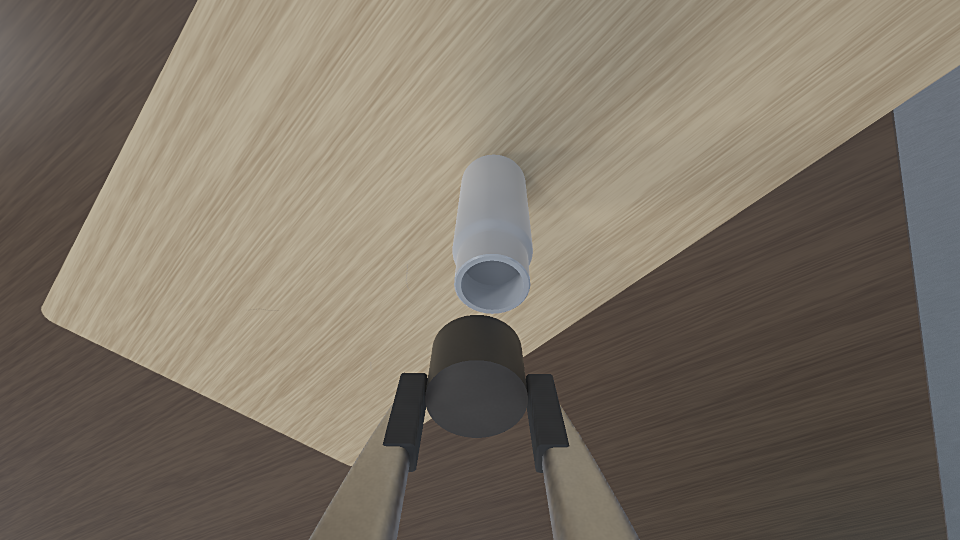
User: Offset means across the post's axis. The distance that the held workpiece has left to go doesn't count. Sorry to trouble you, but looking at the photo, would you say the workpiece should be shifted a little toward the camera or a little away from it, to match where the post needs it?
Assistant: toward

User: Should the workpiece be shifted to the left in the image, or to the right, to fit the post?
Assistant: It should be shifted to the right.

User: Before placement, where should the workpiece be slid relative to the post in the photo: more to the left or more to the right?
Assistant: It should be slid more to the right.

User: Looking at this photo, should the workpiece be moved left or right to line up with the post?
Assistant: It should be moved right.

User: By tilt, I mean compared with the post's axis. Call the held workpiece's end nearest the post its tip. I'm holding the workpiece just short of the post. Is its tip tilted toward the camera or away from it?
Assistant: Away from the camera.

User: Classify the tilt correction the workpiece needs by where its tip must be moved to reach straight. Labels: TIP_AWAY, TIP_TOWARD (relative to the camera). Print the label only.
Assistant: TIP_TOWARD
